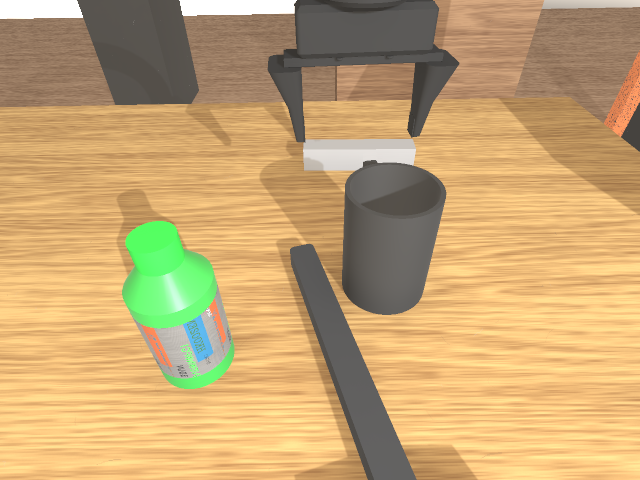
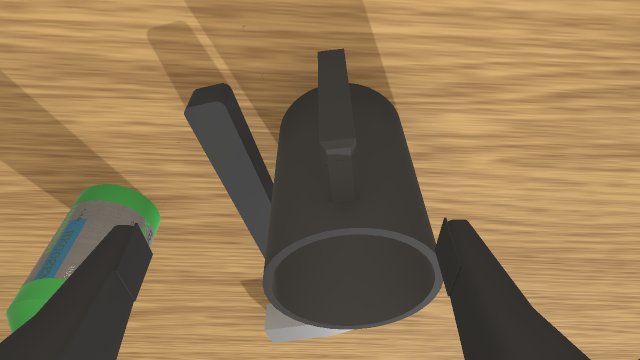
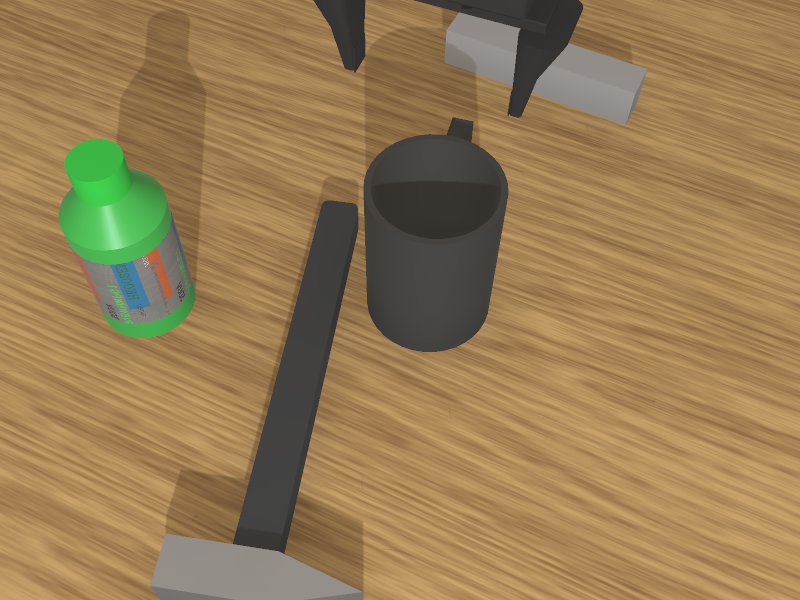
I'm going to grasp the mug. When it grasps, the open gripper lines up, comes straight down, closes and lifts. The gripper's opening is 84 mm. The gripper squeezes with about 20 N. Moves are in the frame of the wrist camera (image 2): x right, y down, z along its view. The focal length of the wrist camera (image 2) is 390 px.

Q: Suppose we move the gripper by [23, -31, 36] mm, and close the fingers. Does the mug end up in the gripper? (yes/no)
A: yes

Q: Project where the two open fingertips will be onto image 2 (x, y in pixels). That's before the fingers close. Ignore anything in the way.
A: [249, 143] and [471, 139]

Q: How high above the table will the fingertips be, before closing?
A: 71 mm

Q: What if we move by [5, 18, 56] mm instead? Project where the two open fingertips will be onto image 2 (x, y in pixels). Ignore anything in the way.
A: [215, 261] and [410, 258]

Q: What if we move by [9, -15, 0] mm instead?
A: [175, 186] and [468, 181]
